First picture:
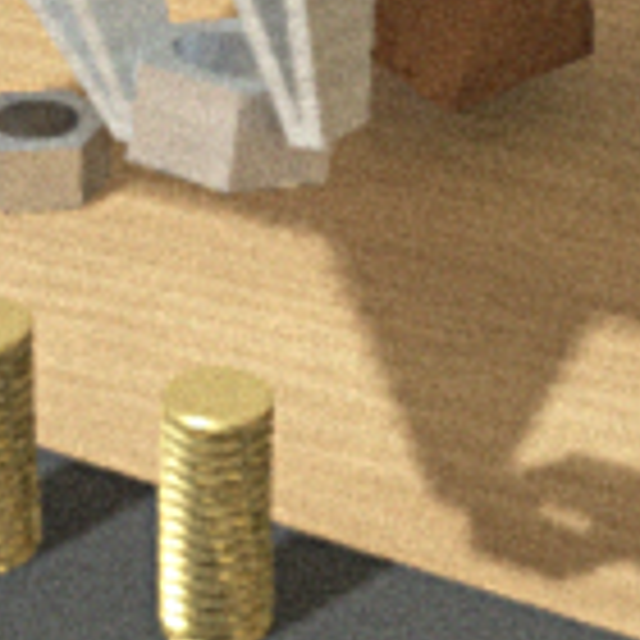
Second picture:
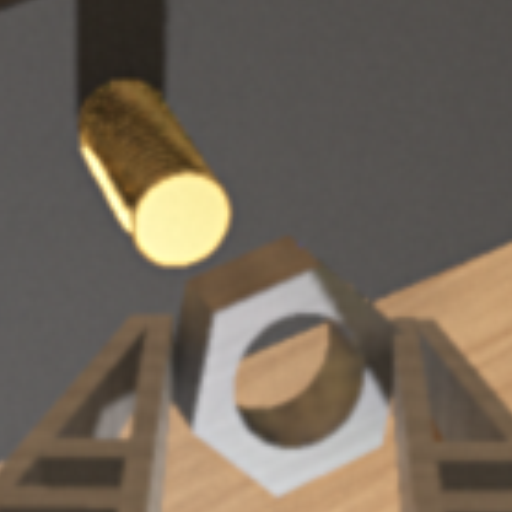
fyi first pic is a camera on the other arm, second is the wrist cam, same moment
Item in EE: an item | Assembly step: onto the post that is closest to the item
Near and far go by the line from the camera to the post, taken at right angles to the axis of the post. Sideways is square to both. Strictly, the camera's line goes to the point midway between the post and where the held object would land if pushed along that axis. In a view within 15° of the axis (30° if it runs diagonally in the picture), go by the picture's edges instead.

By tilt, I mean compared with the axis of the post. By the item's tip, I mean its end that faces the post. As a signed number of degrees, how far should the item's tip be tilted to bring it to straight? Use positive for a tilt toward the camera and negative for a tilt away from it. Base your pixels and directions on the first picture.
-6.2°
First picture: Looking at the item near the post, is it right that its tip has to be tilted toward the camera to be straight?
No
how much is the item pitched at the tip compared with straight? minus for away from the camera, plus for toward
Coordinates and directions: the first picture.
+6.2°
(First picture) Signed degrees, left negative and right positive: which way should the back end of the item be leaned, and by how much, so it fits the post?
-6.9°
